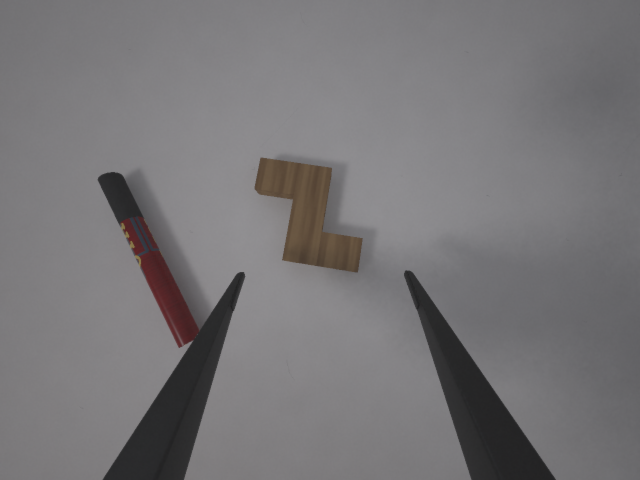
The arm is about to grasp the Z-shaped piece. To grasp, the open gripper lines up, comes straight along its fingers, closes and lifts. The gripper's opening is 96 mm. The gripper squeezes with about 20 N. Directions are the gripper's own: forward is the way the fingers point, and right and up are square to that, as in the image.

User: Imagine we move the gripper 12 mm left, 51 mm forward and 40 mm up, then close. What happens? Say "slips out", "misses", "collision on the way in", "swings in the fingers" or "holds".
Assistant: misses

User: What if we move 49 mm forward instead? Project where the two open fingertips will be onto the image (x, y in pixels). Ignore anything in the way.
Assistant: [260, 227] and [387, 225]

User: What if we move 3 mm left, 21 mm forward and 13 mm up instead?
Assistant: [244, 236] and [394, 234]
